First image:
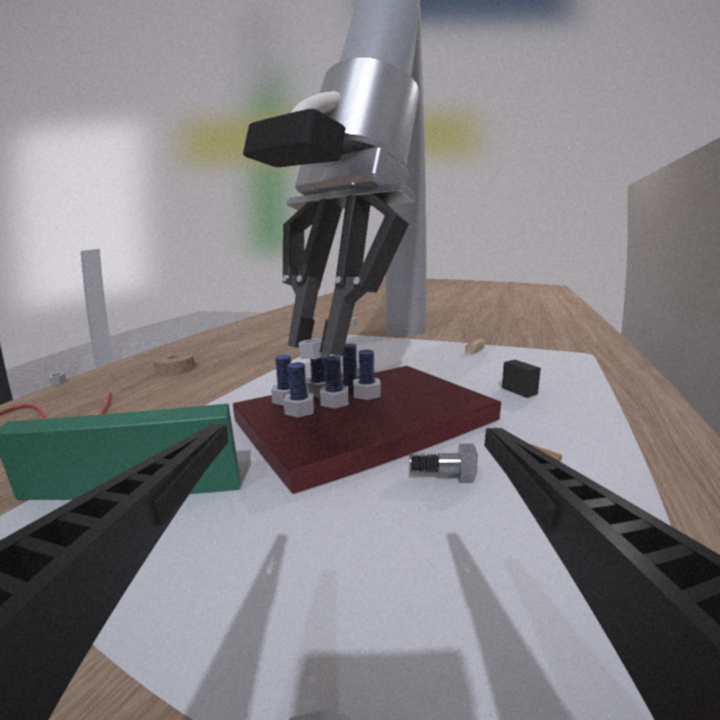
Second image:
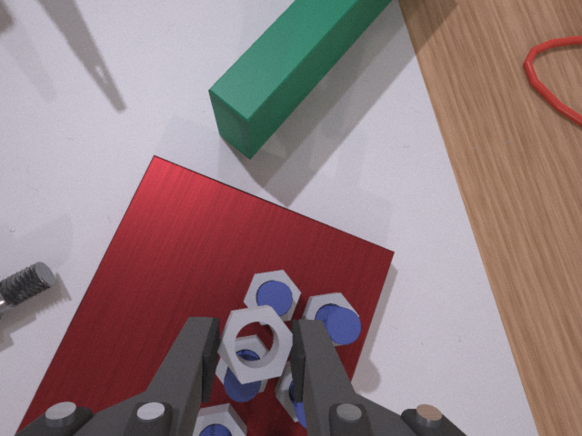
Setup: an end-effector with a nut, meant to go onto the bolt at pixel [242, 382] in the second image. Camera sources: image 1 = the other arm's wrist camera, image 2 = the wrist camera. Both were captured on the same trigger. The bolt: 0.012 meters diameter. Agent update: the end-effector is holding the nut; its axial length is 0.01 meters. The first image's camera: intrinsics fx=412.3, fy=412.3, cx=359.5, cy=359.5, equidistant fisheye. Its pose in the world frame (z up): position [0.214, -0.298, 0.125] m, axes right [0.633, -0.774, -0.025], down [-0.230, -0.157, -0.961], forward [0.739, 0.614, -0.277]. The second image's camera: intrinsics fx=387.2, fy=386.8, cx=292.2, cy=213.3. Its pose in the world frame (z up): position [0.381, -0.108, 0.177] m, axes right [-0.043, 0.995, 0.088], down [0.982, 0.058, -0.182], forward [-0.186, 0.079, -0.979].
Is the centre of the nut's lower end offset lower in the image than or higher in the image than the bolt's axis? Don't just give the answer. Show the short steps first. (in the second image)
Leading end at (253, 339), bolt at (242, 382)
Gap along the axis ≈ 3.8 mm
Pushed straight on, it lands at (253, 337)
Its miss has a component of 44.6 px up in the image
Scale that way ≈ 3.35 px/mm
Offset = 44.6 / 3.35 = 13.3 mm
So: Higher
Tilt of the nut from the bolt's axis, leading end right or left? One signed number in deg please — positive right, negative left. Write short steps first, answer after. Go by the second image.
Leading end at (253, 339)
10 mm back along its center line: (256, 344)
If it were straight, that would be at (252, 344)
The difference has a component of 4.3 px right
At about 3.56 px/mm, that's 4.3 / 3.56 = 1.2 mm
Its rear end leans asin(1.2 / 10) = 7° that way, so its leading end points left
So: -7
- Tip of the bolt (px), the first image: (332, 357)
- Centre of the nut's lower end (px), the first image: (315, 356)
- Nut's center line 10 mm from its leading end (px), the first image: (313, 341)
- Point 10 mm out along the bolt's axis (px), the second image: (241, 391)
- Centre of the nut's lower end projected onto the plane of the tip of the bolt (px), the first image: (316, 361)
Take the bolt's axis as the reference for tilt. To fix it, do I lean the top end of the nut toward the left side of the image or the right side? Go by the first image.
Right side
